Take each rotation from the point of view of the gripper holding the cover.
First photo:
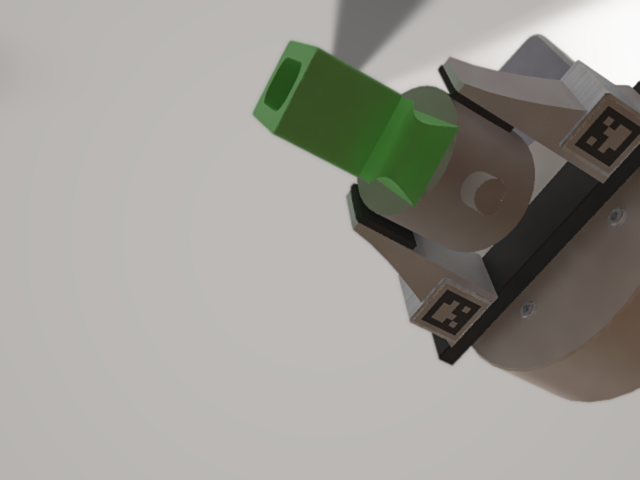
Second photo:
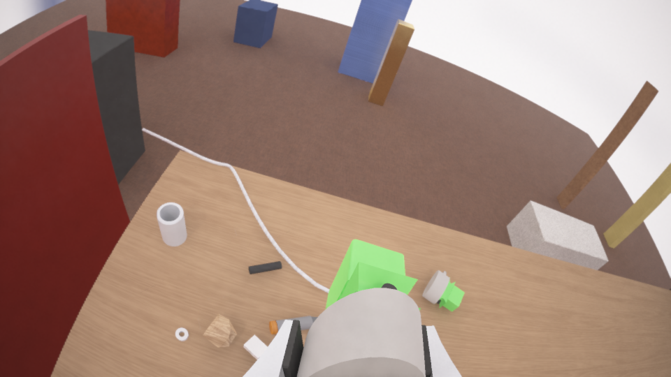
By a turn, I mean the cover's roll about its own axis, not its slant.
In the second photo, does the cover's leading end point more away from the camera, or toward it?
away

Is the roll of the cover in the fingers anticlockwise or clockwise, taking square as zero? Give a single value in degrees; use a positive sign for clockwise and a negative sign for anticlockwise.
19
